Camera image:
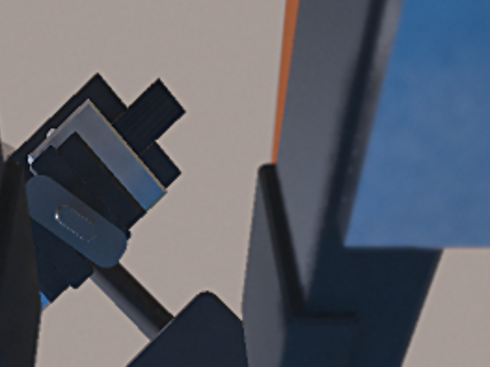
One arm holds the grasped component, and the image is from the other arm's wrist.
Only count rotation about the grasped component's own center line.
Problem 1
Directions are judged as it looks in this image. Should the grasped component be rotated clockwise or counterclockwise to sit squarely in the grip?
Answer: clockwise
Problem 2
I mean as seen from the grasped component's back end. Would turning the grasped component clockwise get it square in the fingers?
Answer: no
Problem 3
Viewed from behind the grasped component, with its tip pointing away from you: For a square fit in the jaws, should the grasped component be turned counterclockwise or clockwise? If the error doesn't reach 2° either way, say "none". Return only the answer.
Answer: counterclockwise
